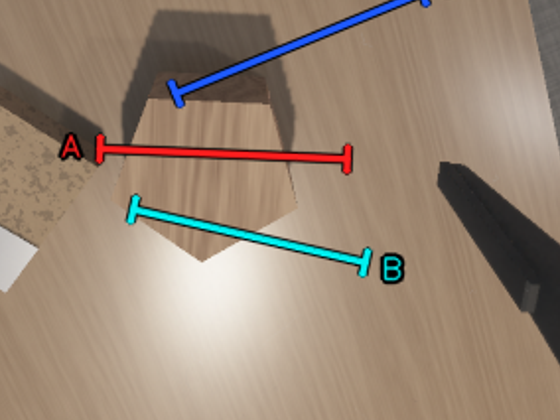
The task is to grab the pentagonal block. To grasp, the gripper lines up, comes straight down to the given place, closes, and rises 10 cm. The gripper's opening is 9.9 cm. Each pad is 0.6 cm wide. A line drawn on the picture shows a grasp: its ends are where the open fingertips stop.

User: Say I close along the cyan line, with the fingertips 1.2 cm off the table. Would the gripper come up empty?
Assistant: Yes.
